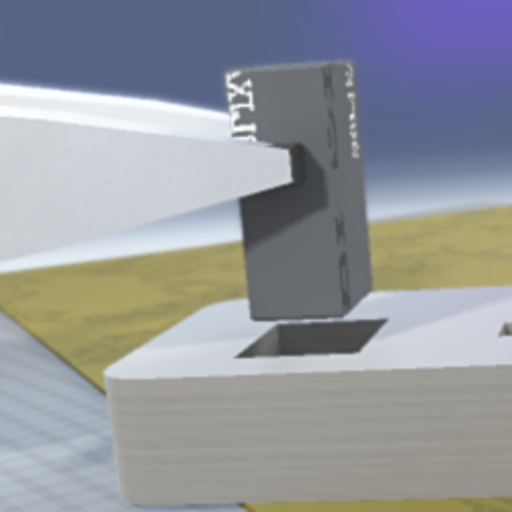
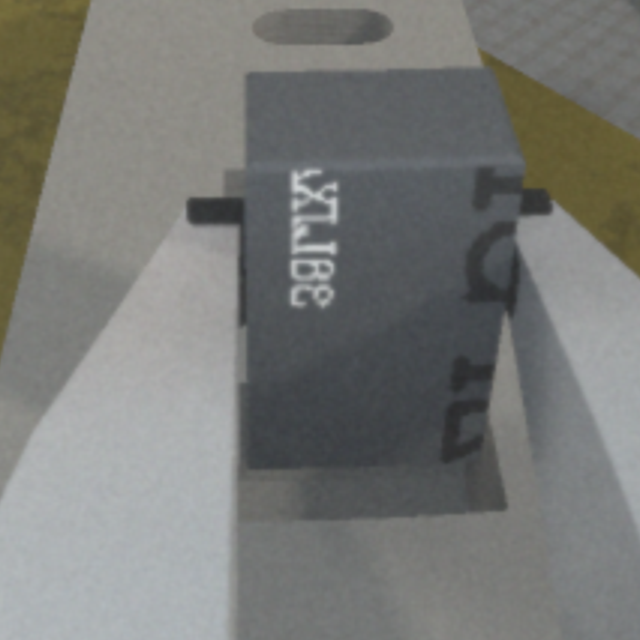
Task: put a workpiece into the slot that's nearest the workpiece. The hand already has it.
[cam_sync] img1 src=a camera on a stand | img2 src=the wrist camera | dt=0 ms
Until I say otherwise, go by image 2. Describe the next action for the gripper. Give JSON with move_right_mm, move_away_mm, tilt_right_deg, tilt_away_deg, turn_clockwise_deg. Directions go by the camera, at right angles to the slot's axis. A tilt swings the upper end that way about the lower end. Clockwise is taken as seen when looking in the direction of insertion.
{"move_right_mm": 1.0, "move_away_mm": -0.1, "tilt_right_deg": 0, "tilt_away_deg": 0, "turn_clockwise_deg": 0}

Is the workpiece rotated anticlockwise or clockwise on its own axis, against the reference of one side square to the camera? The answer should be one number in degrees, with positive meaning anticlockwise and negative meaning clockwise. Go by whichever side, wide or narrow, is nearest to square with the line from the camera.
7
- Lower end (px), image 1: (314, 307)
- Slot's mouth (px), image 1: (315, 337)
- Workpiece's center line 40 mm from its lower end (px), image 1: (295, 90)
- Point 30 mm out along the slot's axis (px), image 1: (299, 177)
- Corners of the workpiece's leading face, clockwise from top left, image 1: (255, 321), (288, 296), (369, 293), (342, 318)
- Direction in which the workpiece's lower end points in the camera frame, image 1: [0.07, 0.97, 0.23]
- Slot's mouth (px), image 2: (365, 446)
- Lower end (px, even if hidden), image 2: (359, 416)
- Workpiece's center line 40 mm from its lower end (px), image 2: (376, 149)
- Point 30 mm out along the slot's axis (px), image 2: (378, 268)
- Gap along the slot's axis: 5.6 mm
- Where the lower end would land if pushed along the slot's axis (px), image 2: (357, 445)
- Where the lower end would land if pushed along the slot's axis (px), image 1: (317, 336)
